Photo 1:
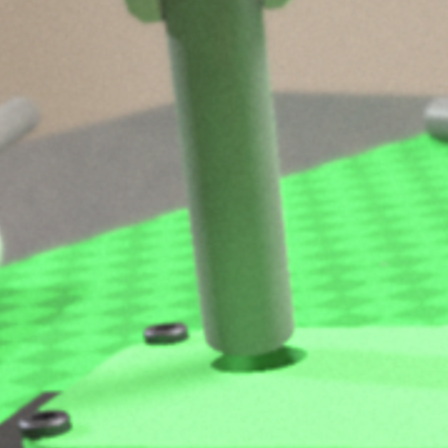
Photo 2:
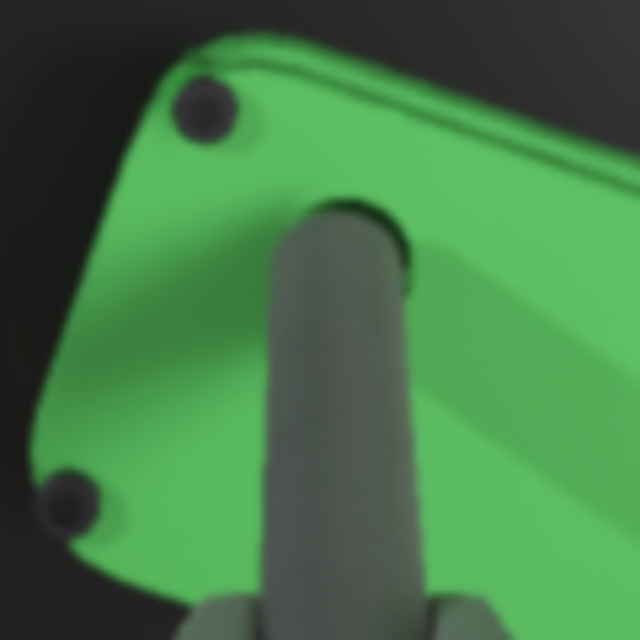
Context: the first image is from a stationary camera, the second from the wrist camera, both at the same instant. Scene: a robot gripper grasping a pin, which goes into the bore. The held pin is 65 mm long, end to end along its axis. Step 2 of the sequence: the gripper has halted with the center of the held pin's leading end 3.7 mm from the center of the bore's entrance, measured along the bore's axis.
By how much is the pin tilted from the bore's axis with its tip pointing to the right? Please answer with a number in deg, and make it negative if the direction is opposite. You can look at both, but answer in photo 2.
-1
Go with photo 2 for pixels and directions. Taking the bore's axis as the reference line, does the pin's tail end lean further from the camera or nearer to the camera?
Further
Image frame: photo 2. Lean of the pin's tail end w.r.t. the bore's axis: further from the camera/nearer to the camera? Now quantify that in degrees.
Further, 15°
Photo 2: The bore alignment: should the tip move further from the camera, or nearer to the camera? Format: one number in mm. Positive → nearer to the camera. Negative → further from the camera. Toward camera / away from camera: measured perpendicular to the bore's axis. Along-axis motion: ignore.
-0.5
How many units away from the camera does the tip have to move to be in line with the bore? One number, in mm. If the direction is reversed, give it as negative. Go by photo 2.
0.5
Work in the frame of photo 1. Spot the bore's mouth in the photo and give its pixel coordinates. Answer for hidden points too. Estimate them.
(259, 359)
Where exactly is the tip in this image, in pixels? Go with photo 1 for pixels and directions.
(249, 332)
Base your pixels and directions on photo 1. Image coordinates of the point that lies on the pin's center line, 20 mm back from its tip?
(234, 196)
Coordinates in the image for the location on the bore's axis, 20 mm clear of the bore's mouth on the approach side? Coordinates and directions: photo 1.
(242, 211)
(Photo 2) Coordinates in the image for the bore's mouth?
(345, 265)
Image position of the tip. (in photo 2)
(335, 271)
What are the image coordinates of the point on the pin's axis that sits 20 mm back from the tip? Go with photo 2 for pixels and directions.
(338, 398)
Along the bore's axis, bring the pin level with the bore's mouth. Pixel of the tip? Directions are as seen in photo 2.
(335, 260)
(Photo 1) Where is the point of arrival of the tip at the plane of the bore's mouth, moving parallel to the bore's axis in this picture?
(252, 359)
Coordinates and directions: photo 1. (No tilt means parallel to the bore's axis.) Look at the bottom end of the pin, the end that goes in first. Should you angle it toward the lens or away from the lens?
toward
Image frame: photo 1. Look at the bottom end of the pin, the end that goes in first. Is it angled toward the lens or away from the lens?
away
